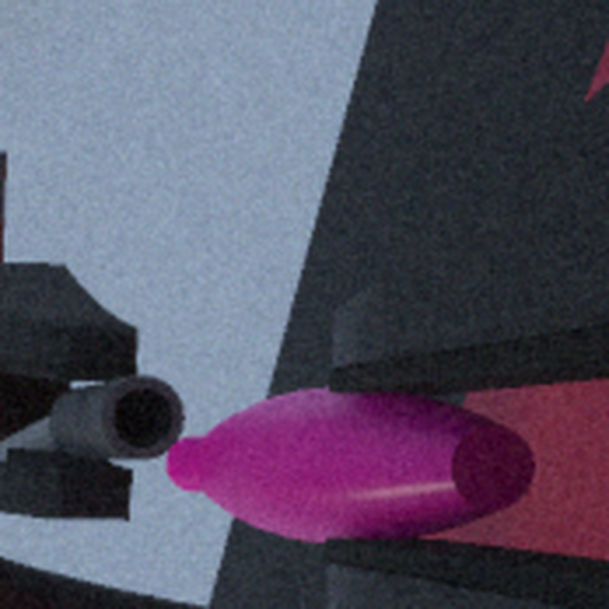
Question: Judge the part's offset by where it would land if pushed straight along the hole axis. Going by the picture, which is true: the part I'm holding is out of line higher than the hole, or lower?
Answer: lower

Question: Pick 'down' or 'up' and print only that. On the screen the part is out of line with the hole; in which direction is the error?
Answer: down

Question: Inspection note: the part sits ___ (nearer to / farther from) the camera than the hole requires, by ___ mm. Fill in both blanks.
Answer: Farther from, 4 mm

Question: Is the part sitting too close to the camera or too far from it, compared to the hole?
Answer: Too far

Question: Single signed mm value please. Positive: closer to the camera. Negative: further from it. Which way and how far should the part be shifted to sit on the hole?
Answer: 4
